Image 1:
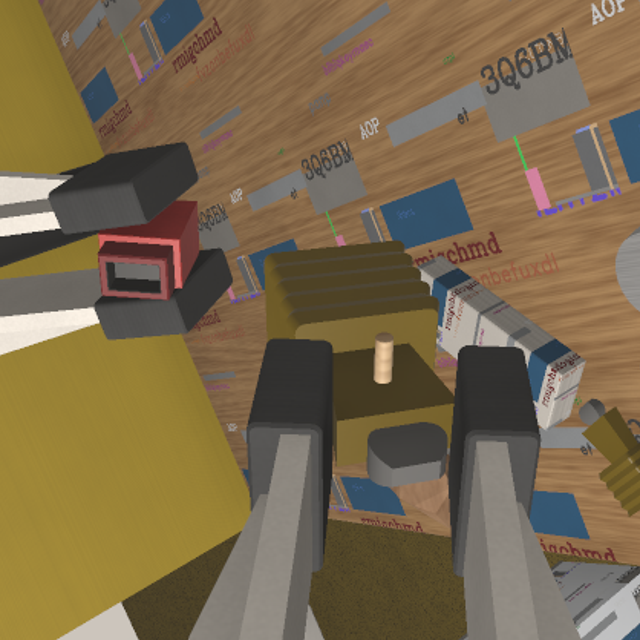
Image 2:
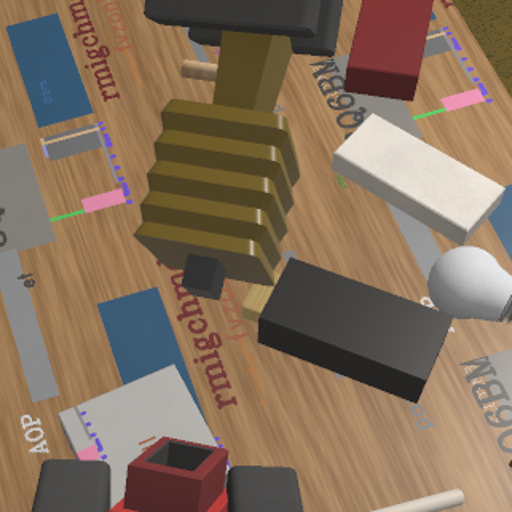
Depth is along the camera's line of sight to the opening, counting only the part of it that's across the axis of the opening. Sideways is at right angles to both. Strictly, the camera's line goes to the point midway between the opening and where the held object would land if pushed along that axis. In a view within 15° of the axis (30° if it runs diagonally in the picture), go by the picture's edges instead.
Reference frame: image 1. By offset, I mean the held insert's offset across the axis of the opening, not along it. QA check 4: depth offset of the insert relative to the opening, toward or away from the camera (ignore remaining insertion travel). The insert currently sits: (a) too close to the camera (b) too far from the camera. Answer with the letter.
a
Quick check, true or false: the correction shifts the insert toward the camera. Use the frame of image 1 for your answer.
False
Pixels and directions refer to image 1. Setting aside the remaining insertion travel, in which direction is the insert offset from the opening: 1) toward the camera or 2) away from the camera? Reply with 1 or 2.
1
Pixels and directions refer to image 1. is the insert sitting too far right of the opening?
yes
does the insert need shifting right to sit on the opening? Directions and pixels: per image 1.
no
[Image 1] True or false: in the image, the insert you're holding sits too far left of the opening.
False
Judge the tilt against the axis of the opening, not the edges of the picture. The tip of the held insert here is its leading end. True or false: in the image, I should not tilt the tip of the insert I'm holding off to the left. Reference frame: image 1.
True
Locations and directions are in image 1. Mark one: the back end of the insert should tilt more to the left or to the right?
left
